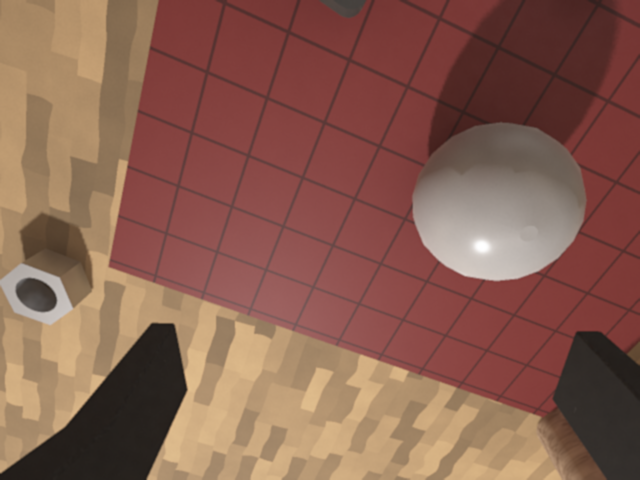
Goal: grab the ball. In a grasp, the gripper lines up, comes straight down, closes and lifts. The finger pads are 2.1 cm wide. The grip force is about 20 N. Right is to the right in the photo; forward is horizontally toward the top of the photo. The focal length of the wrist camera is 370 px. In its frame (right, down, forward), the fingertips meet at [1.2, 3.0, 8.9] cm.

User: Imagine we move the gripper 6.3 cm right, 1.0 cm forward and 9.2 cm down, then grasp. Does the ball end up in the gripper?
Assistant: Yes

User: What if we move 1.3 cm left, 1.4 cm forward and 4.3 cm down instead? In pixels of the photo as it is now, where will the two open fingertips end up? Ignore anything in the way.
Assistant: [185, 235] and [461, 238]

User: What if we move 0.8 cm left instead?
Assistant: [150, 358] and [529, 366]

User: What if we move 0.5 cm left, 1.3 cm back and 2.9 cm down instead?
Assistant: [206, 327] and [487, 332]
